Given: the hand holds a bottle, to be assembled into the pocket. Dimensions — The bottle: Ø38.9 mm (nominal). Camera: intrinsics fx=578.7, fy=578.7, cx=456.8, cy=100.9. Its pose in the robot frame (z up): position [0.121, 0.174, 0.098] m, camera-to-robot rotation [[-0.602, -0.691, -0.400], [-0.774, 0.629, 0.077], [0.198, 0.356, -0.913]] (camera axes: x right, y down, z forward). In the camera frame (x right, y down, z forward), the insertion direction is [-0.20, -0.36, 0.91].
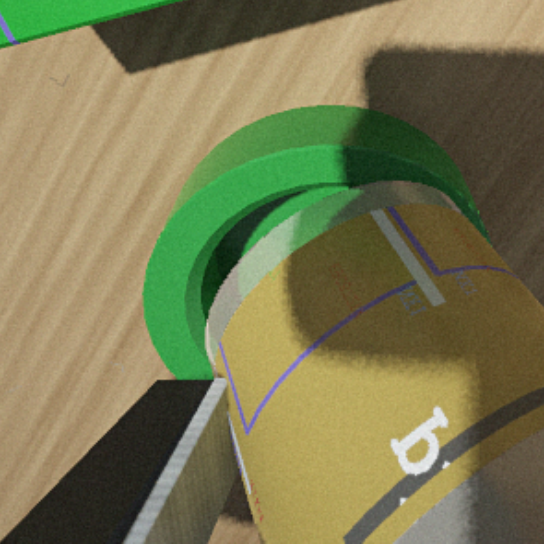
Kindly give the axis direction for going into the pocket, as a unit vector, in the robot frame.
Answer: [0.00, 0.00, -1.00]
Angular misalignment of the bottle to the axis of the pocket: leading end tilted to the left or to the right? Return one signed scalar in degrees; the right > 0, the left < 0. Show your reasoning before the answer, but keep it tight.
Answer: Leading end at (345, 282)
30 mm back along its center line: (452, 477)
If it were straight, that would be at (351, 480)
The difference has a component of 106.1 px to the right
At about 9.75 px/mm, that's 106.1 / 9.75 = 10.9 mm
Its tail end leans asin(10.9 / 30) = 21° that way, so its leading end points to the left
=> -21
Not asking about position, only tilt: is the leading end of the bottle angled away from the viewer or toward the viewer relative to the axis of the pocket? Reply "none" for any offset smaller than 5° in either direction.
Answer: Toward
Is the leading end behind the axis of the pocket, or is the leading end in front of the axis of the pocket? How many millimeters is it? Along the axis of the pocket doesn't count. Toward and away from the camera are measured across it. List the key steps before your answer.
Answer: Leading end at (345, 282), pocket at (330, 301)
Gap along the axis ≈ 10.1 mm
Pushed straight in, it lands at (343, 242)
Its miss has a component of 57.8 px toward the viewer
Scale that way ≈ 5.07 px/mm
Offset = 57.8 / 5.07 = 11.4 mm
=> In front, 11.4 mm
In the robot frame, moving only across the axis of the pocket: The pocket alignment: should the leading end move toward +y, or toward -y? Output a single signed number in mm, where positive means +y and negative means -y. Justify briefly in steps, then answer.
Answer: Move to the right ≈ -2.3 mm, along [-0.66, -0.75, 0.00]
Move away from the viewer ≈ 11.4 mm, along [-0.75, 0.66, 0.00]
y: -2.3 × -0.75 + 11.4 × 0.66 = 9.2 mm
=> 9.2
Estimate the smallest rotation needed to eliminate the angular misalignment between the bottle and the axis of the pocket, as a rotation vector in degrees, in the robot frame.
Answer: [-9, 22, 0]
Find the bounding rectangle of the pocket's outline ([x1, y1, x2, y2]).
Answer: [199, 194, 450, 395]
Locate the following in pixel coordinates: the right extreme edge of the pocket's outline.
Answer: (450, 291)
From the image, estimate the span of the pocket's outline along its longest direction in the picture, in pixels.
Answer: 253 px
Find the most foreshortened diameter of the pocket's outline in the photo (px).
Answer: 199 px
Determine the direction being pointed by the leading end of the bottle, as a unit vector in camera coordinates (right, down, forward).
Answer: [-0.52, -0.49, 0.70]
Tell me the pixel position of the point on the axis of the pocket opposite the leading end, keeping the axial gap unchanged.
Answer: (330, 346)
